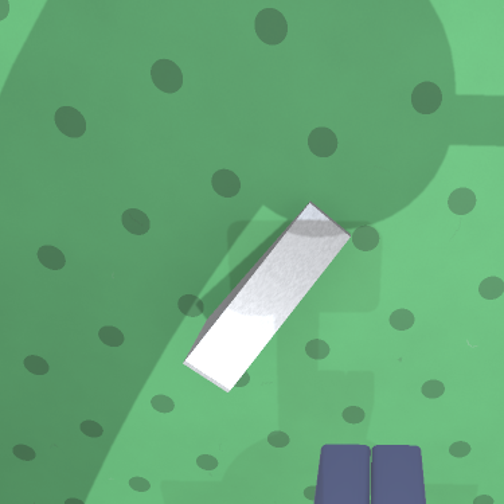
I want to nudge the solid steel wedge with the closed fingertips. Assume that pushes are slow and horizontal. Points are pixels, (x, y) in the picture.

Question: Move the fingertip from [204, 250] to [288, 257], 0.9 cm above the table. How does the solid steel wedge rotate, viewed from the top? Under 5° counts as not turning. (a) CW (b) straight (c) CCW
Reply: a

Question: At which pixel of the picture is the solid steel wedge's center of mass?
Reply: [256, 308]

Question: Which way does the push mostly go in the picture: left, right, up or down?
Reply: right
